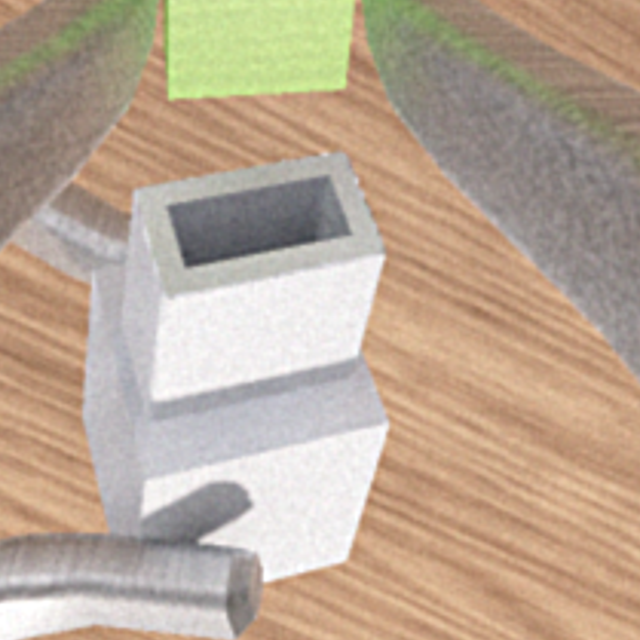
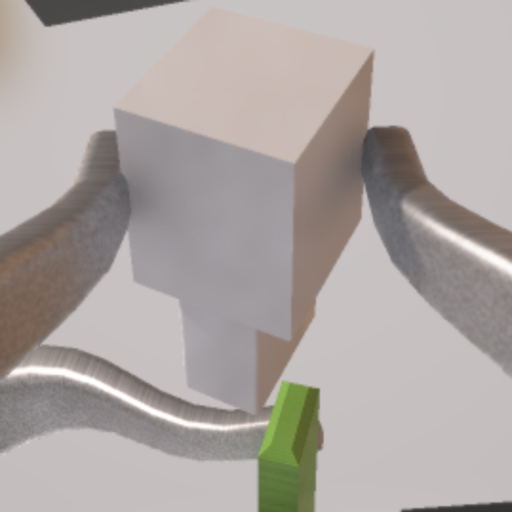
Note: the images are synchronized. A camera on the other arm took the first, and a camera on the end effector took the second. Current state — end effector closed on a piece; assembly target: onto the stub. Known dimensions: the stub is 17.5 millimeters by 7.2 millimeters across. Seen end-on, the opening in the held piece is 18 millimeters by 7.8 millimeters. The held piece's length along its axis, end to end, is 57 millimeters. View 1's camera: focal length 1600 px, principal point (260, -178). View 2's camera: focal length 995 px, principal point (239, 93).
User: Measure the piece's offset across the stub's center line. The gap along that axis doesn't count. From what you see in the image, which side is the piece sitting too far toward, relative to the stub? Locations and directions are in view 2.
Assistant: The left
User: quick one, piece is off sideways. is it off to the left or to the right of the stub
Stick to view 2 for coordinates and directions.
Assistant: to the left
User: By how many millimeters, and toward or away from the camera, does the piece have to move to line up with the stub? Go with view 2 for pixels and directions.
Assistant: 2 mm toward the camera.
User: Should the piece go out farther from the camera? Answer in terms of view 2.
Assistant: No
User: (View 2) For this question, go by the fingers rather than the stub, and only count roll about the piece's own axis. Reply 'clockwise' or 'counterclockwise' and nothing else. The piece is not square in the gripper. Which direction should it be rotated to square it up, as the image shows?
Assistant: counterclockwise
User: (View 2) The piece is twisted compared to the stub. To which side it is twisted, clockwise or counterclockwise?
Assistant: Clockwise
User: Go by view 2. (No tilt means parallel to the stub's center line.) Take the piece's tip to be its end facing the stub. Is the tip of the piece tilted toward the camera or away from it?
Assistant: away
